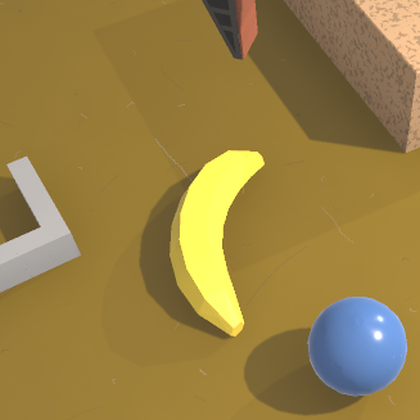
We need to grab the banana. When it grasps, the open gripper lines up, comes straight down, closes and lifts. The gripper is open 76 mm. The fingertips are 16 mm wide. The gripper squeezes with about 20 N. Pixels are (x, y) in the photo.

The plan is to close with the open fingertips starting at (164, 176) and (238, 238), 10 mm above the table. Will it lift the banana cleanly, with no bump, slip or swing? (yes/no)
yes
